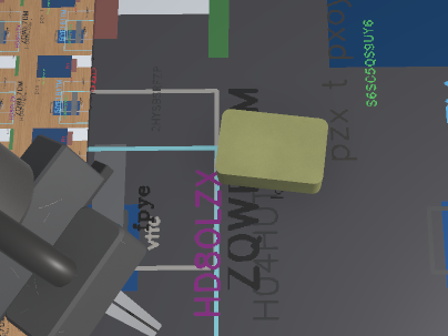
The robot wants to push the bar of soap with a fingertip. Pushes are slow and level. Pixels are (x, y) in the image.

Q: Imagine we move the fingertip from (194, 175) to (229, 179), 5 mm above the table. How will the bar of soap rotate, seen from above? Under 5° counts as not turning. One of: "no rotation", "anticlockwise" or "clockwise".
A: anticlockwise
